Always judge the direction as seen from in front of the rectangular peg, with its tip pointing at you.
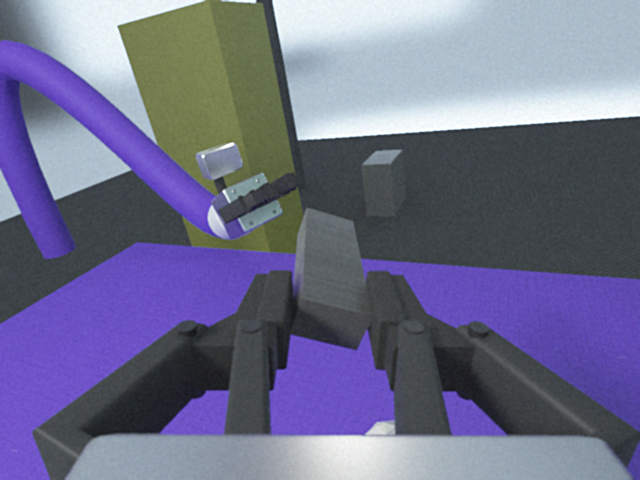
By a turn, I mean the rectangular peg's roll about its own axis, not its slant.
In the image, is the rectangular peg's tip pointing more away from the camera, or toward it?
away

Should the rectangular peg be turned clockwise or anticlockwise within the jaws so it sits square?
clockwise

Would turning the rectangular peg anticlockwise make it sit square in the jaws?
no
